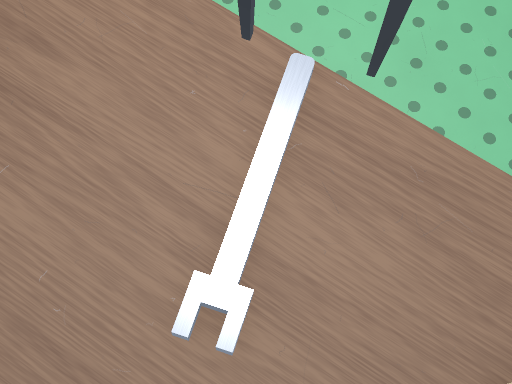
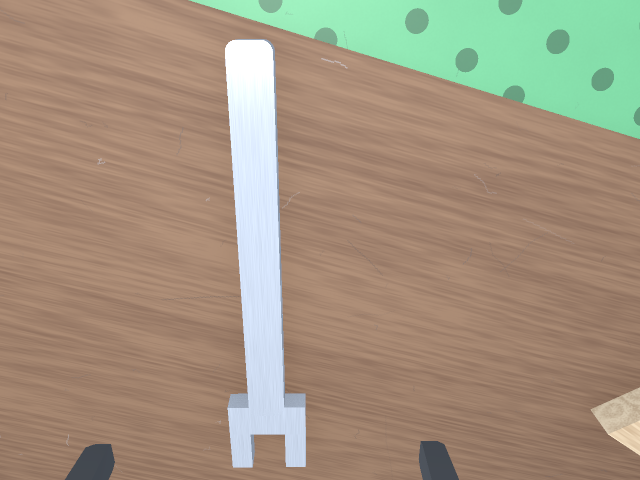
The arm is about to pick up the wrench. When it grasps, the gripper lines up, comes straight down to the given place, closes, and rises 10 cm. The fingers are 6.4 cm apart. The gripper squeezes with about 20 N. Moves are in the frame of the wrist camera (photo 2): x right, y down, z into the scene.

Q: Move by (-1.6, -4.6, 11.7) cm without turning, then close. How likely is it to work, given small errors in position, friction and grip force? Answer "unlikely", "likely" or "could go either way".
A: likely

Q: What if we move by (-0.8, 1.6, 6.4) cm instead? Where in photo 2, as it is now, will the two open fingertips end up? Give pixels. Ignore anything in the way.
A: (169, 419) and (359, 417)

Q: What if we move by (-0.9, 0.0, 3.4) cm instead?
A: (129, 400) and (361, 398)

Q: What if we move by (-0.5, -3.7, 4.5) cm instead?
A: (158, 263) and (372, 262)

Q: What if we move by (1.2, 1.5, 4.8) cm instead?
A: (218, 435) and (427, 433)

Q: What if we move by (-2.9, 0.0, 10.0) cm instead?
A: (143, 348) and (300, 347)

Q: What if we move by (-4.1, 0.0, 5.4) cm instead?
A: (52, 380) and (255, 378)
